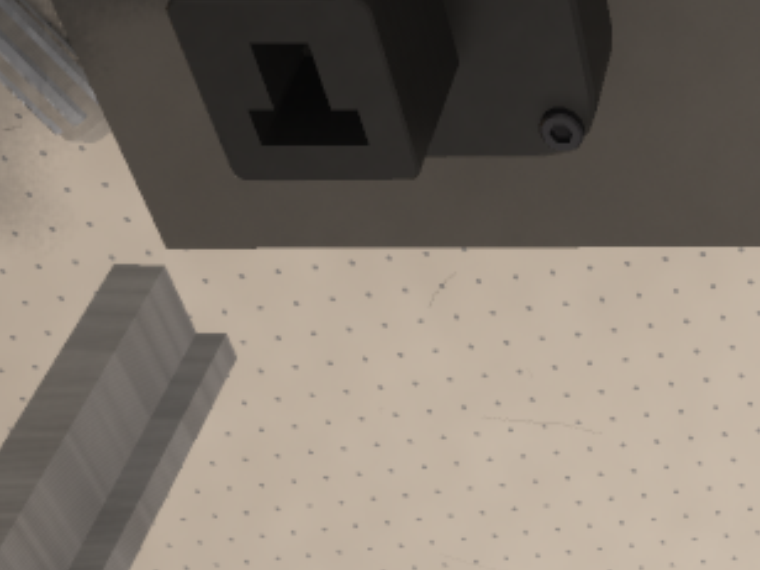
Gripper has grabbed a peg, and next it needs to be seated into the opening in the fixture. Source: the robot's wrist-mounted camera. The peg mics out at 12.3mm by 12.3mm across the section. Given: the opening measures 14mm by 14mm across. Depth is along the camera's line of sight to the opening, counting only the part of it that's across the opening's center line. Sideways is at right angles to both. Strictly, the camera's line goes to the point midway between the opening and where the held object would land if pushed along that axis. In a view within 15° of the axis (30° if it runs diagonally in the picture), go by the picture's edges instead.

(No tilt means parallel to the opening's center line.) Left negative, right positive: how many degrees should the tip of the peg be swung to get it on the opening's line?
-2°

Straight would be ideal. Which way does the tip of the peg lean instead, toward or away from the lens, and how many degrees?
Toward the lens, 2°

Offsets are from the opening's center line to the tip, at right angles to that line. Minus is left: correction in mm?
3 mm

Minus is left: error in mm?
-3 mm

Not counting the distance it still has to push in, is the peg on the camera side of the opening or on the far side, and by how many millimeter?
On the far side, 3 mm.

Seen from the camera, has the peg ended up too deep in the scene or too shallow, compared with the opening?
Too deep

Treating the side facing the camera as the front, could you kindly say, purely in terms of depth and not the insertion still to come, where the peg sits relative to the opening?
Behind it
